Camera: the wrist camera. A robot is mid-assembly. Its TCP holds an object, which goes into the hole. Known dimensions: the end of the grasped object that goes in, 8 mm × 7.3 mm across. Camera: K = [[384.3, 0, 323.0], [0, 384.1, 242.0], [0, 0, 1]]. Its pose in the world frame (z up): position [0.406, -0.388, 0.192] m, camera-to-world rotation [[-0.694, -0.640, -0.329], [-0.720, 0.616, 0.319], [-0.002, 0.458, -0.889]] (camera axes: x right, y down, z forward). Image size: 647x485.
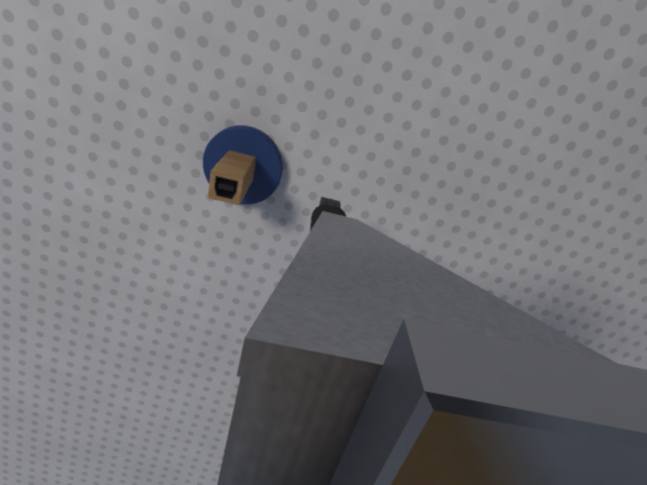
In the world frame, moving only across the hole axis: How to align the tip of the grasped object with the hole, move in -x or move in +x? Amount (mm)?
34 mm +x

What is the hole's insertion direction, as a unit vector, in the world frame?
[0.00, 0.00, -1.00]

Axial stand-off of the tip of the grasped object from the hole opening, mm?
4 mm

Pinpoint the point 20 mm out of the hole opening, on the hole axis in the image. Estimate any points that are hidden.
(213, 206)

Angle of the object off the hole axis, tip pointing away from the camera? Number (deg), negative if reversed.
-1

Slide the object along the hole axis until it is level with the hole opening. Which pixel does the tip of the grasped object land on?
(328, 203)

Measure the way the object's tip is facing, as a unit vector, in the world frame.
[0.00, -0.01, -1.00]

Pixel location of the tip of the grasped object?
(328, 206)

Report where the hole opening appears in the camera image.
(225, 188)

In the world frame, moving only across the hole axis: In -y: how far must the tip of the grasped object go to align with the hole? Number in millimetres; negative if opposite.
-26

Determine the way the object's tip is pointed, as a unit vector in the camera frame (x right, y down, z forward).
[0.00, -0.47, 0.88]

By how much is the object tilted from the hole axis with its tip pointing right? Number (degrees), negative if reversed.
0
